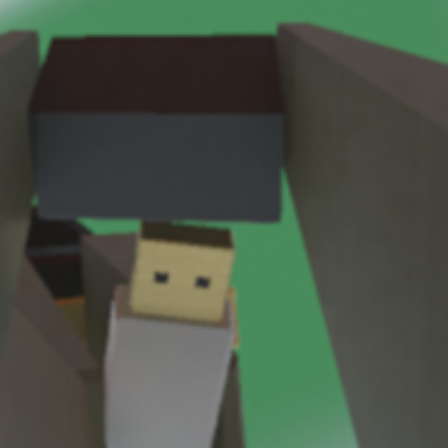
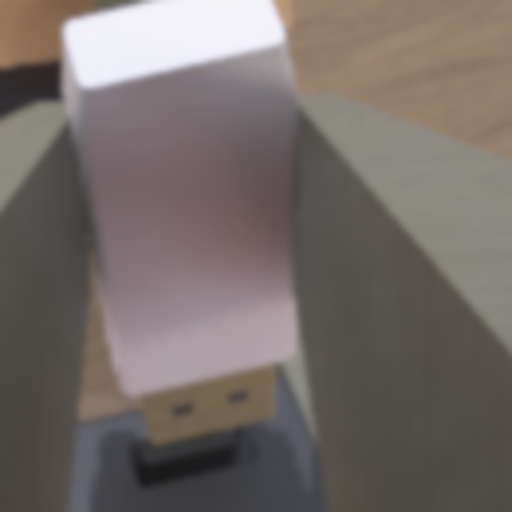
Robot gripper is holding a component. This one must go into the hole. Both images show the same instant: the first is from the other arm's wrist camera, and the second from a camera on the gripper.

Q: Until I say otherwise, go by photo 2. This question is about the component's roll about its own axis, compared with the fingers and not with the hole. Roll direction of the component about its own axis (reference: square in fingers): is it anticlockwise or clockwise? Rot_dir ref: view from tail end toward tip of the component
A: Anticlockwise
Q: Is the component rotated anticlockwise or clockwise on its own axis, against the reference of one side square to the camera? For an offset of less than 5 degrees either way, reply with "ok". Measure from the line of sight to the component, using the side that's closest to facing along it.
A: Anticlockwise
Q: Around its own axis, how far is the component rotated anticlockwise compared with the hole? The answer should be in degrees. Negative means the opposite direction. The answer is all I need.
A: -5
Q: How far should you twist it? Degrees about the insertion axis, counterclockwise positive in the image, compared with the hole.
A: +5
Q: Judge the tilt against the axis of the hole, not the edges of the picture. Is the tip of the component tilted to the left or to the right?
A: The tip is tilted to the right.
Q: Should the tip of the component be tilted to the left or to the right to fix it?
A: The tip should be tilted to the left.
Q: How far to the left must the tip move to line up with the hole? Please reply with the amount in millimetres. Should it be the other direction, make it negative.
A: +0.3
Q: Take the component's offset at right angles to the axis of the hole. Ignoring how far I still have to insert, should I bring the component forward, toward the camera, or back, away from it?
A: I should bring it forward.
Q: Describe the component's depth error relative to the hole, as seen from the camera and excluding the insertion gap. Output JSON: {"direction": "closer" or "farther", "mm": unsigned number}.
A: {"direction": "farther", "mm": 1.7}
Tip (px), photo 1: (187, 233)
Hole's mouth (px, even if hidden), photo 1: (177, 195)
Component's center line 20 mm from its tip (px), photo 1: (166, 352)
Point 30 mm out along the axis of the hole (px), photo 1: (184, 368)
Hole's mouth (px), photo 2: (193, 451)
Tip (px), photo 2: (206, 412)
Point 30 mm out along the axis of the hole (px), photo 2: (238, 278)
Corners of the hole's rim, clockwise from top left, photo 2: (123, 442), (244, 414), (263, 459), (140, 489)
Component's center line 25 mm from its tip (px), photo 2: (193, 264)
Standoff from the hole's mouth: 5.0 mm
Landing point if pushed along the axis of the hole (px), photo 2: (200, 437)
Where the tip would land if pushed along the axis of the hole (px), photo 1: (186, 201)
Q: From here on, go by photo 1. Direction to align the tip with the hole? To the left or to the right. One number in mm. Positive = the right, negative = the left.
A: -1.1
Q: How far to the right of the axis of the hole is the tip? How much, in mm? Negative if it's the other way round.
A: +1.1
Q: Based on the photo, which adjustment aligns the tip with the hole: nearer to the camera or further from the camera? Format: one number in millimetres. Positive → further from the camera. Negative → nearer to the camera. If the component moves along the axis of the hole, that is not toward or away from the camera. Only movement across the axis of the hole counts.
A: +1.3
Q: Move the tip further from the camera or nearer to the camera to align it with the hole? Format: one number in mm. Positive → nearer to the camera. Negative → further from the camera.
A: -1.3
